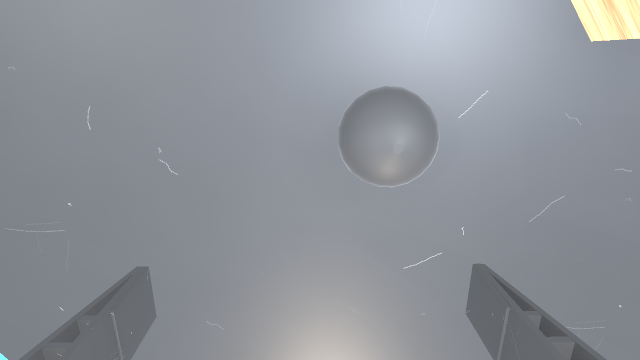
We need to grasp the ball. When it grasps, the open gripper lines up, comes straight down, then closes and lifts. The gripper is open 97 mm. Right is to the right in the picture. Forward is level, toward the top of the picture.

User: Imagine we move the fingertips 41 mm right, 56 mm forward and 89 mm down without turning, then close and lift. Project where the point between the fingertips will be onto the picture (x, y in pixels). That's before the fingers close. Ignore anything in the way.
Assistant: [395, 82]

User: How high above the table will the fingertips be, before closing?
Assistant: 31 mm

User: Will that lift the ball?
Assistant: No.

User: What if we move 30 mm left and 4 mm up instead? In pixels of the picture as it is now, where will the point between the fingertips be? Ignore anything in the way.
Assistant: [211, 299]

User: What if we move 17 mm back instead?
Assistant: [312, 336]
